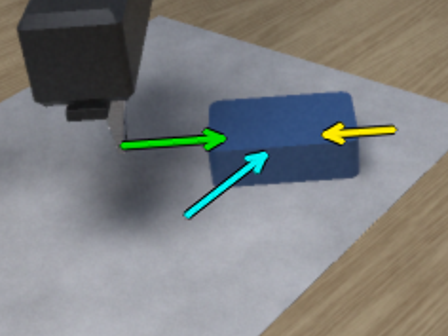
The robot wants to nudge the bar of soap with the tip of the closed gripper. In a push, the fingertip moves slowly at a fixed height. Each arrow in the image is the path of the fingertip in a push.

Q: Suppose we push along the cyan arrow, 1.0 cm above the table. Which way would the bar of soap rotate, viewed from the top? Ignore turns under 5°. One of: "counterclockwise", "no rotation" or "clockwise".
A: clockwise
